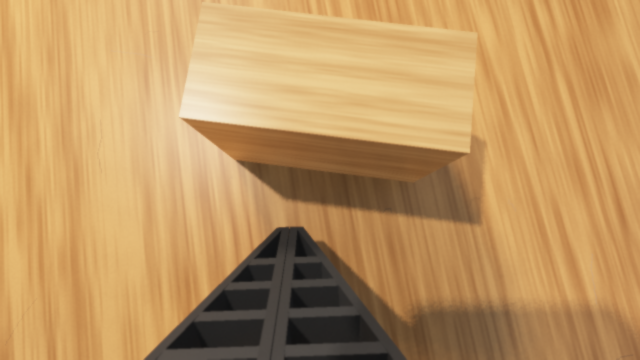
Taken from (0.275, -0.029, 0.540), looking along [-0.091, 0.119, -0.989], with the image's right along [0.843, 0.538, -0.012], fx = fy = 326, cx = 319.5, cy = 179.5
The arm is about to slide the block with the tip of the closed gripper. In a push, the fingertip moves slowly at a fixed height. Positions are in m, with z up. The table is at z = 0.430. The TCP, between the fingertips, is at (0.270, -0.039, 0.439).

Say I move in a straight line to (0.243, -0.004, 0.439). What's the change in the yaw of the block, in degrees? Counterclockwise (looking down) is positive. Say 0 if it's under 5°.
-37

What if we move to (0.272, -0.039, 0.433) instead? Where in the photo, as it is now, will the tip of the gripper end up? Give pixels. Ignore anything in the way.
(297, 251)

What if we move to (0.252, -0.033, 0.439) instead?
(255, 199)
